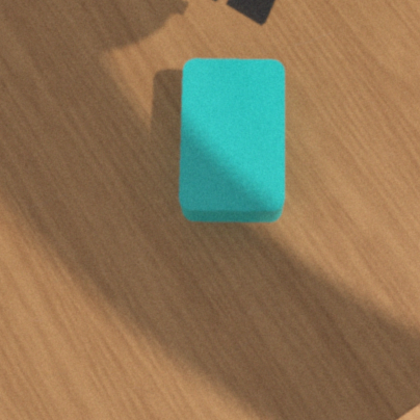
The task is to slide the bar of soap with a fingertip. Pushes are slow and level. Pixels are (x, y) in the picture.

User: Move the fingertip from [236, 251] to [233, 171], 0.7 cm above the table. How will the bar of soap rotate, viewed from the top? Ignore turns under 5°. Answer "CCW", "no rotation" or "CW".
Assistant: no rotation
